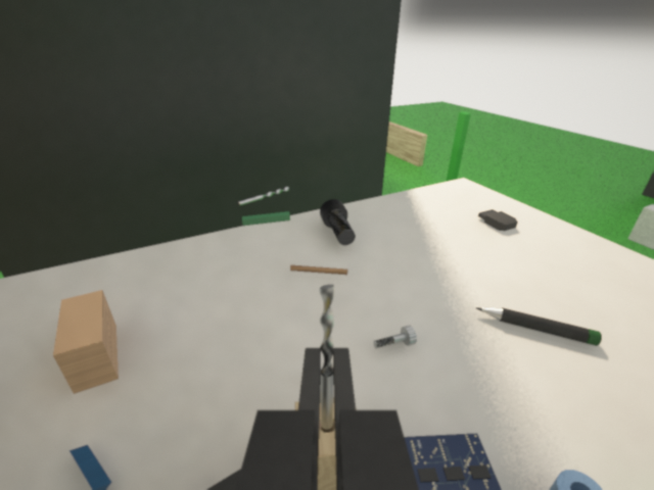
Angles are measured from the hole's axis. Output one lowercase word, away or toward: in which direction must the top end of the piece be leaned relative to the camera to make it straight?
toward
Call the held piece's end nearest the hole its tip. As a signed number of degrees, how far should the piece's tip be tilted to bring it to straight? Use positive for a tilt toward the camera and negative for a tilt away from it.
-2°
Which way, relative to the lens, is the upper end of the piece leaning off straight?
Away from the lens
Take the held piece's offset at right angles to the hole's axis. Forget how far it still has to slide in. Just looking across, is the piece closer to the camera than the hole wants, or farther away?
closer
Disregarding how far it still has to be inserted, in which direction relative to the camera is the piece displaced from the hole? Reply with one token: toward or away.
toward
